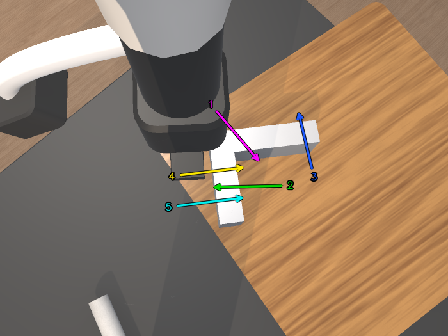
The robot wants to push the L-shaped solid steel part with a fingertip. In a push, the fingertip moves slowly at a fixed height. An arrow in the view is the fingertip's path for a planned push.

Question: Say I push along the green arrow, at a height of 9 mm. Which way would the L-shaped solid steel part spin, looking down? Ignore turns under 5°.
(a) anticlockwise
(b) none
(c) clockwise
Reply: c
